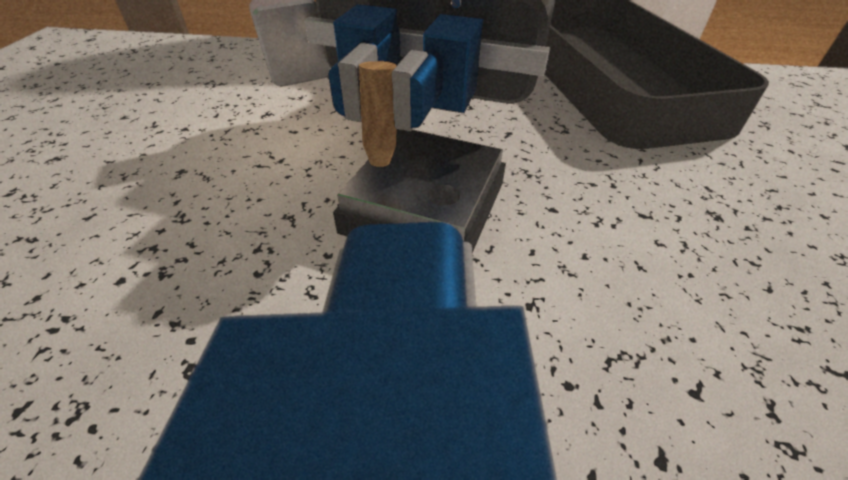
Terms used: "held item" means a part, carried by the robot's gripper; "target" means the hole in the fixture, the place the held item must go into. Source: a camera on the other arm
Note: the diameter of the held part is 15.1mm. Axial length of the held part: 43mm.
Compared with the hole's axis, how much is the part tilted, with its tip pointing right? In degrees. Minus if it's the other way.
-2
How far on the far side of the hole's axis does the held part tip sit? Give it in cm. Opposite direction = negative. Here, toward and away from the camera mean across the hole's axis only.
0.83
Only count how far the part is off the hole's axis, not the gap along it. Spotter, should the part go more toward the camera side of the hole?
Yes
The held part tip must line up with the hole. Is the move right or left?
Right
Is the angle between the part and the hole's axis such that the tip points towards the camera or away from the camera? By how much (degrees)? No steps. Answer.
Towards, 11°
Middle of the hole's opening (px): (443, 194)
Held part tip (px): (379, 162)
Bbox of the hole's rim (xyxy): [427, 184, 460, 205]
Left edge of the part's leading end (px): (370, 162)
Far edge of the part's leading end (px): (380, 158)
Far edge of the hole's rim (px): (442, 184)
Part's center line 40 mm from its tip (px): (378, 71)
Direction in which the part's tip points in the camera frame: [-0.05, 0.83, 0.55]
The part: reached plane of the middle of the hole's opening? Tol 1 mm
No
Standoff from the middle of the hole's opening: 1.29 cm
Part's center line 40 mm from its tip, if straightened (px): (372, 78)
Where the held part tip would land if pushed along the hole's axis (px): (381, 184)
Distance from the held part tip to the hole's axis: 3.07 cm
